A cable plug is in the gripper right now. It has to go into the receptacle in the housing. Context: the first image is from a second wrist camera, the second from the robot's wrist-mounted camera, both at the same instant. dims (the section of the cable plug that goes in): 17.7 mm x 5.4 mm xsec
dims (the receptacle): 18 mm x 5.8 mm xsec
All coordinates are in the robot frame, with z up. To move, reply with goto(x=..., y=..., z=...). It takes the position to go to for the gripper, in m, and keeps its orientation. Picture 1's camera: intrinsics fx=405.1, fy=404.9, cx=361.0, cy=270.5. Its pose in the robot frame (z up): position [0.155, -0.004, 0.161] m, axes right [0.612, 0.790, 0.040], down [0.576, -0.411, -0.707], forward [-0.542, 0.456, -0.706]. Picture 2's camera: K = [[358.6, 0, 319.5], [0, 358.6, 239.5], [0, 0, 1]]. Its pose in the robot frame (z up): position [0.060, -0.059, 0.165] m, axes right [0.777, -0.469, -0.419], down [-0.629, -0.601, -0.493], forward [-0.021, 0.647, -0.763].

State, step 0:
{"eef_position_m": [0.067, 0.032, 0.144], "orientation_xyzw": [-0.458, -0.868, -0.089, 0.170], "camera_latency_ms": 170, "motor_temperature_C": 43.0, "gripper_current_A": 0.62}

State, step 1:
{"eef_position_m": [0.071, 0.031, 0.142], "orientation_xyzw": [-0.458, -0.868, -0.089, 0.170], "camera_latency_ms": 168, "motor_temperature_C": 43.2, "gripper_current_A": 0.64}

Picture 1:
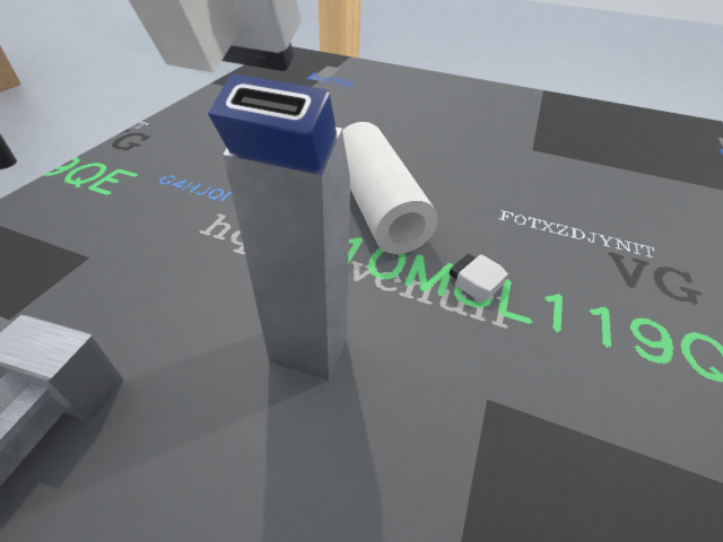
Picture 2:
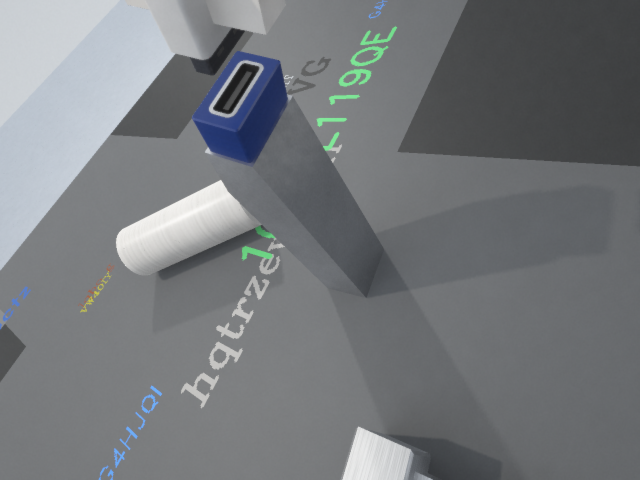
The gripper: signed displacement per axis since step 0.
[0.004, -0.001, -0.002]
